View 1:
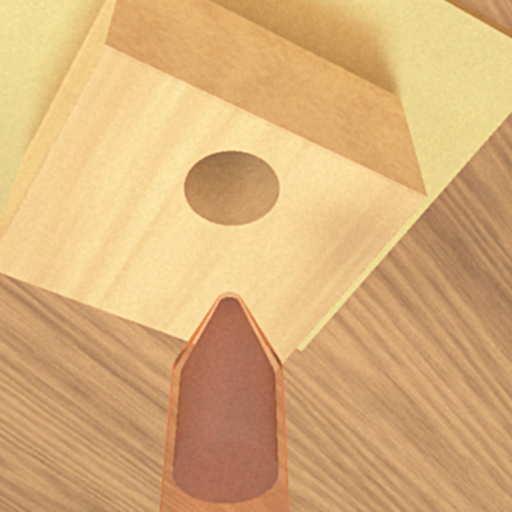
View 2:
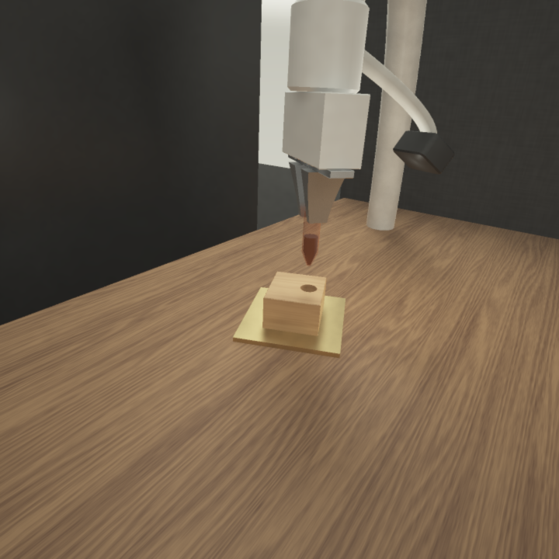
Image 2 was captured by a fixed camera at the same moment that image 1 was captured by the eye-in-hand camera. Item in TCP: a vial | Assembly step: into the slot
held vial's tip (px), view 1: [229, 300]
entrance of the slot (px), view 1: [231, 189]
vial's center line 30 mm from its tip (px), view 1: [225, 469]
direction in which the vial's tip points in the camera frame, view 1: [-0.03, -0.58, 0.81]
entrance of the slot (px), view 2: [308, 288]
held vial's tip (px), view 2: [308, 265]
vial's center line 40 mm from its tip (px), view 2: [311, 226]
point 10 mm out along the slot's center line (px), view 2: [309, 279]
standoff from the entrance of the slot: 26 mm
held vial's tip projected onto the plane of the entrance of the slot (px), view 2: [306, 288]
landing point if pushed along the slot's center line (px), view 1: [231, 198]
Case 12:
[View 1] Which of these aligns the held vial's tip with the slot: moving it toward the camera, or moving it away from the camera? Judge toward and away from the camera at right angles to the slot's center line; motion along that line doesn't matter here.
toward
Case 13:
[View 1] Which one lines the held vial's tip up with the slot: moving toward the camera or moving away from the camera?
toward
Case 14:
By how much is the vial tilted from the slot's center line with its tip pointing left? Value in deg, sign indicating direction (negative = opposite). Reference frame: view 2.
0
